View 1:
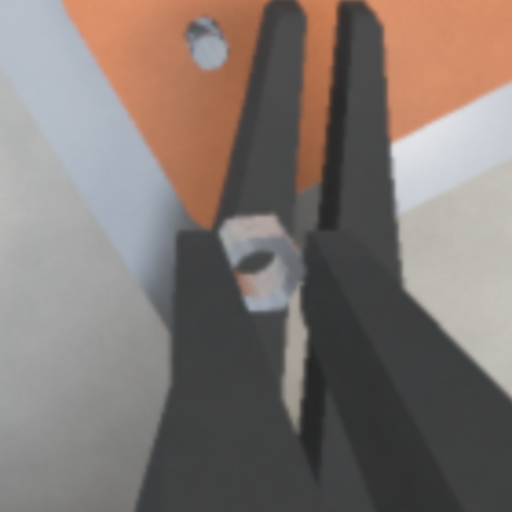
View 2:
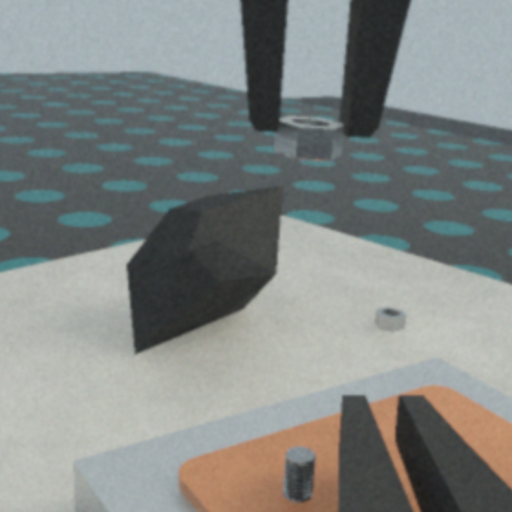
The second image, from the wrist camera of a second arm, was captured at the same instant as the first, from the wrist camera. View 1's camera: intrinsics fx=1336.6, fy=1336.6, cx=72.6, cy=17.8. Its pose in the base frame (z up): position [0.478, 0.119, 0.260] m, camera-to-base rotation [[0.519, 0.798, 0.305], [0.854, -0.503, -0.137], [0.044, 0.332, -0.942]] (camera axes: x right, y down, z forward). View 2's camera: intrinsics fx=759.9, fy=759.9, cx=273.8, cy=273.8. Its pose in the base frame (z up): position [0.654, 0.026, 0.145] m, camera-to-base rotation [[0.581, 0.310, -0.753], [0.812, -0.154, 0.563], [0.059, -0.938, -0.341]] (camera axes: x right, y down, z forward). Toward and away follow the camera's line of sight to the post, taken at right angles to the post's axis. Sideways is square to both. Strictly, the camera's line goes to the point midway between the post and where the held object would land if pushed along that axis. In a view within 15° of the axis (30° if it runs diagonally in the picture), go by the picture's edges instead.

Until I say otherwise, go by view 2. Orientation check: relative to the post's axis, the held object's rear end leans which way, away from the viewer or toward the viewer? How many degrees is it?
0°
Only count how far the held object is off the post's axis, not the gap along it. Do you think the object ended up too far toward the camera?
Yes
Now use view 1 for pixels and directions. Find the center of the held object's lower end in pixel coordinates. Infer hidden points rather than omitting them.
x=250, y=251
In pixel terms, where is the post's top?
x=210, y=53
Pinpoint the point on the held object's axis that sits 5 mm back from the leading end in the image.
x=259, y=274
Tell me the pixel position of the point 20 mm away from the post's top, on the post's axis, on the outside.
x=230, y=102
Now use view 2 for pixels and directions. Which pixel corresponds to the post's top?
x=300, y=454
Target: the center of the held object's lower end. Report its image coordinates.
x=307, y=154
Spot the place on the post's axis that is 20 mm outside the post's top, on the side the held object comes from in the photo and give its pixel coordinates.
x=308, y=359
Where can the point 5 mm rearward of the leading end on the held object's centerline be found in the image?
x=311, y=123
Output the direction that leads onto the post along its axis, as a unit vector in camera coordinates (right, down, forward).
[-0.06, 0.94, 0.34]
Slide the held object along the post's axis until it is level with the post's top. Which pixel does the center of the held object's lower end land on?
x=284, y=462
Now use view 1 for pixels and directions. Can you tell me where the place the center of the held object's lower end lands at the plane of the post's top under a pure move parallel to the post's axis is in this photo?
x=188, y=69
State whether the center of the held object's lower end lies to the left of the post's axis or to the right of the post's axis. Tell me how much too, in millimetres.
left, 4.1 mm
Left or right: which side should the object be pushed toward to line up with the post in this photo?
right
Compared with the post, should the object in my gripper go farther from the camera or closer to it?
It should go closer to the camera.
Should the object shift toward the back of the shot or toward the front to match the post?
Toward the front
